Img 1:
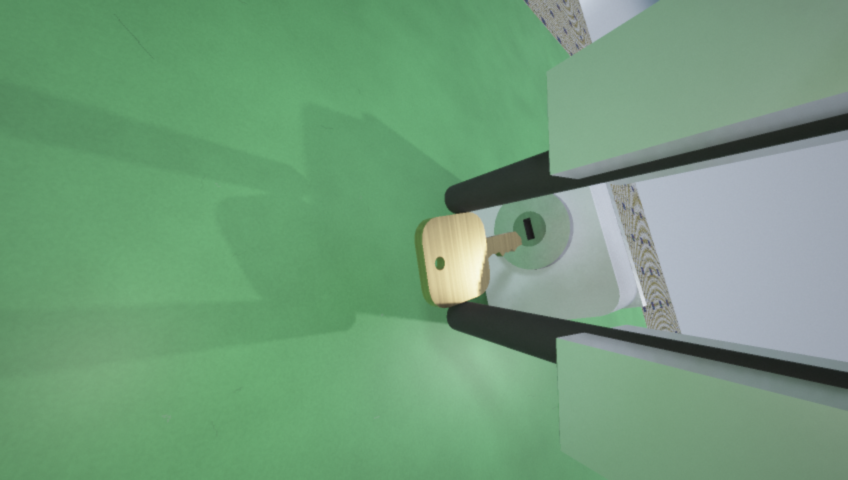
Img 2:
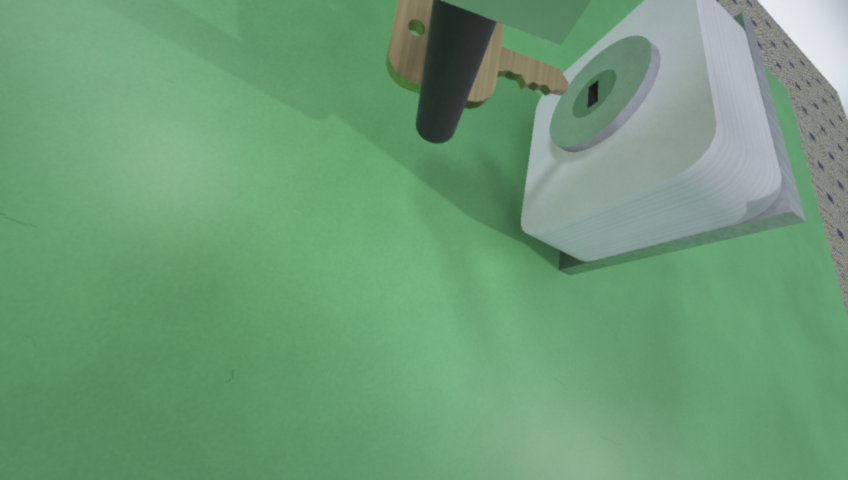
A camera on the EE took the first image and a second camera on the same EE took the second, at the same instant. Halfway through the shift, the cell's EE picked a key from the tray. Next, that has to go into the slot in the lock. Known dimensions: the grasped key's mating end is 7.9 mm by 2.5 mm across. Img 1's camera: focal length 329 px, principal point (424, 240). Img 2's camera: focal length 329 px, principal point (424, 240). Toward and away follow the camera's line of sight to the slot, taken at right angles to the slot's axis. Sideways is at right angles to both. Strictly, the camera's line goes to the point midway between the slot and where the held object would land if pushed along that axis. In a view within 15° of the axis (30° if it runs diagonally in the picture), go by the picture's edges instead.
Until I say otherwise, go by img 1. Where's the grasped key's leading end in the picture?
(518, 241)

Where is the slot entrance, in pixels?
(528, 228)

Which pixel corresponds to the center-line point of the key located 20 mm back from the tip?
(483, 250)

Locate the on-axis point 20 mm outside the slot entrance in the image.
(501, 225)

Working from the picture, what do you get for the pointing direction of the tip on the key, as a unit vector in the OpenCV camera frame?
[0.76, -0.15, 0.63]

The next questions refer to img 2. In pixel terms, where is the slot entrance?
(593, 94)

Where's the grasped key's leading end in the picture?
(564, 89)

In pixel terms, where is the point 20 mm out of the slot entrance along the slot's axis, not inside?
(538, 54)

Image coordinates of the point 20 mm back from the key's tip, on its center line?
(496, 63)

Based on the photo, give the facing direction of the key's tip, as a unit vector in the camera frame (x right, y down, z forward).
[0.95, 0.20, 0.25]

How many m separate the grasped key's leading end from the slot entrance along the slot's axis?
0.0099 m

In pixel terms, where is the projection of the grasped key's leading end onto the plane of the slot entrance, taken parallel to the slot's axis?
(591, 108)

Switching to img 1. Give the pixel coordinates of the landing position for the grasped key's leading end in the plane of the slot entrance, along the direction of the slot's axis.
(531, 242)

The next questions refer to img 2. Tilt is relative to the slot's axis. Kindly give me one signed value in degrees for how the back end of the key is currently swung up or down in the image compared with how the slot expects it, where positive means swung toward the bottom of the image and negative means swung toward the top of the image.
+11°

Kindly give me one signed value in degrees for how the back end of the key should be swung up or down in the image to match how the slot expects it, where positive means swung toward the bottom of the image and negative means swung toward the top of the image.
-11°

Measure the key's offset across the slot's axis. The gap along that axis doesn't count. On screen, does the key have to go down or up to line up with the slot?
Up

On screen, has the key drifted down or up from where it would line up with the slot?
Down

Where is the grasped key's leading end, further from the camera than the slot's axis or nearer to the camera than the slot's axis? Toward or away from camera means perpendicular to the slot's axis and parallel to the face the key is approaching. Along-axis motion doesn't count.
Nearer

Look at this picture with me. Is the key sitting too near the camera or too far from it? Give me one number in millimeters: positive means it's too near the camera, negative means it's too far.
+4.4 mm

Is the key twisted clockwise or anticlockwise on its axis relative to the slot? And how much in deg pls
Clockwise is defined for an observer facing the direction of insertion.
Clockwise, 12 degrees
